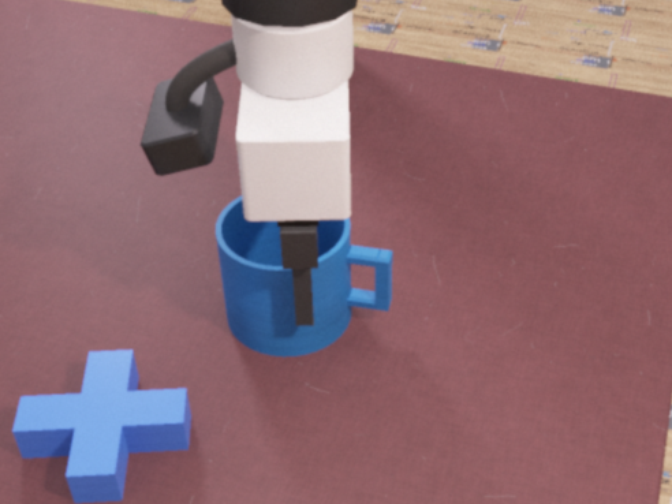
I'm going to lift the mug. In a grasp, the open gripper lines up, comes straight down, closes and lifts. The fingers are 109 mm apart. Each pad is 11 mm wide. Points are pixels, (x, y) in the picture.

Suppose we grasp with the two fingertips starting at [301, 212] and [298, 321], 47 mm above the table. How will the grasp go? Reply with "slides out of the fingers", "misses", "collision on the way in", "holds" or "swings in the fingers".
holds
